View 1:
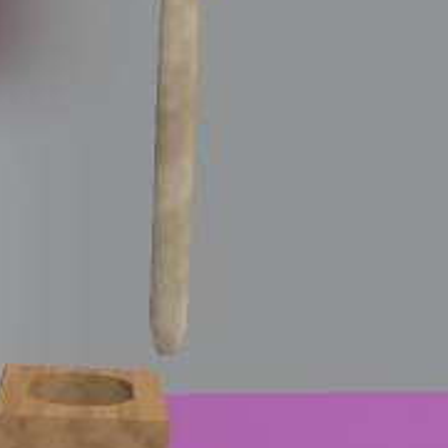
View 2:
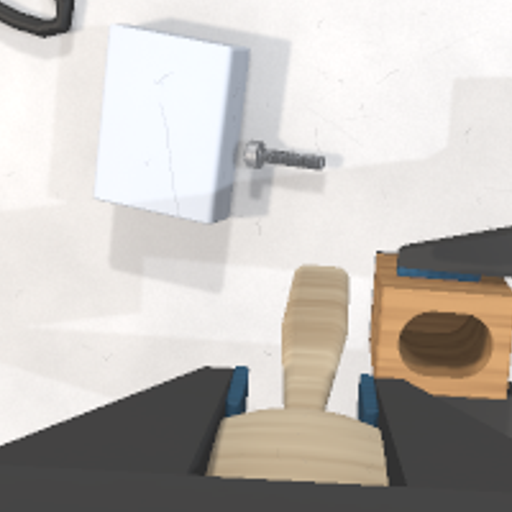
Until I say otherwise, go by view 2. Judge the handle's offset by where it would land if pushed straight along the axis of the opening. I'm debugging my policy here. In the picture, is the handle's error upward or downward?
Upward
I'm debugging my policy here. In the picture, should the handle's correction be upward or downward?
Downward
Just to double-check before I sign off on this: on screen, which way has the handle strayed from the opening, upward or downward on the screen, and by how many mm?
Upward, 13 mm
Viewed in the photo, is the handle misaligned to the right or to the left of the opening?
Left
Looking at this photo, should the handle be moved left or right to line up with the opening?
It should be moved right.
